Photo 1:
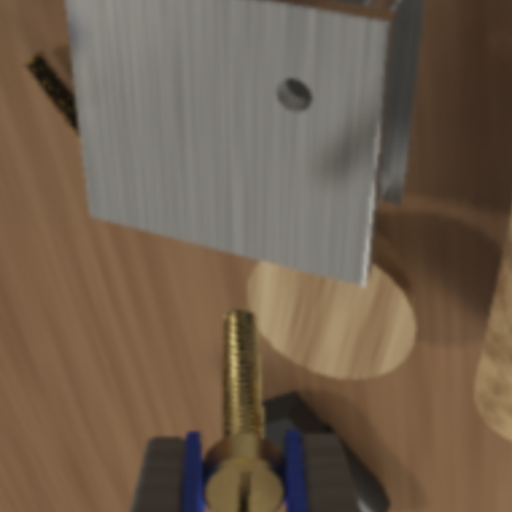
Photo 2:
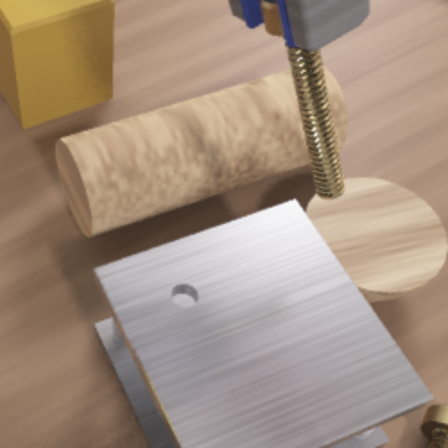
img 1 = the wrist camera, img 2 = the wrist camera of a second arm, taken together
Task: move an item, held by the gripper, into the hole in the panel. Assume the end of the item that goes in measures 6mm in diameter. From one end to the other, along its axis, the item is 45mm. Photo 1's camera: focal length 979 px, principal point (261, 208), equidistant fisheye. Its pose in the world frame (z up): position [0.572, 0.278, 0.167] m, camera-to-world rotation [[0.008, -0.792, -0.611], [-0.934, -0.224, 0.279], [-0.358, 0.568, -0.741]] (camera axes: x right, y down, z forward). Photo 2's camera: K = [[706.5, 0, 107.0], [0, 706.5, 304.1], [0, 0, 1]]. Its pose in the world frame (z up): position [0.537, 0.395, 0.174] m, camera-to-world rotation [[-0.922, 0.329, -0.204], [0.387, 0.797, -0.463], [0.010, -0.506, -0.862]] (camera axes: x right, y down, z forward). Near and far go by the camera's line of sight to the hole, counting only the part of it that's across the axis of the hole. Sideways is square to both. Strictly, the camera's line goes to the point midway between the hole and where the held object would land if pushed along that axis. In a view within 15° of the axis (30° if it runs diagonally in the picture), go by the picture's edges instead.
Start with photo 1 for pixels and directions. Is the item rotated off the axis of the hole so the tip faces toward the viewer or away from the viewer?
Away
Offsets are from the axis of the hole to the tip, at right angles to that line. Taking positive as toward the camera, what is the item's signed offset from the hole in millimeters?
-29.4 mm
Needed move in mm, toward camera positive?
29.4 mm
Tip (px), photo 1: (240, 321)
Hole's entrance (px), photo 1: (294, 95)
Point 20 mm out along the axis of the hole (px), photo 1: (250, 157)
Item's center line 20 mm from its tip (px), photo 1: (241, 387)
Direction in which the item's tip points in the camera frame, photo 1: [-0.03, -0.40, 0.92]
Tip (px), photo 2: (331, 191)
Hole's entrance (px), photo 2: (184, 295)
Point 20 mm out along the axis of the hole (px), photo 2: (194, 245)
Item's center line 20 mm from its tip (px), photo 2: (315, 112)
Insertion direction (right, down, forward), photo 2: [-0.01, 0.51, 0.86]
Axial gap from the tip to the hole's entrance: 23.5 mm
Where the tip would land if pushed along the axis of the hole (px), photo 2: (303, 254)
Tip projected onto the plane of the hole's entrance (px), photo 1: (286, 240)
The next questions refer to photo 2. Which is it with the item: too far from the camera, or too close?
Too far from the camera, 21.6 mm.
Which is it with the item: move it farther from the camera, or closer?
Move it closer to the camera, 21.6 mm.
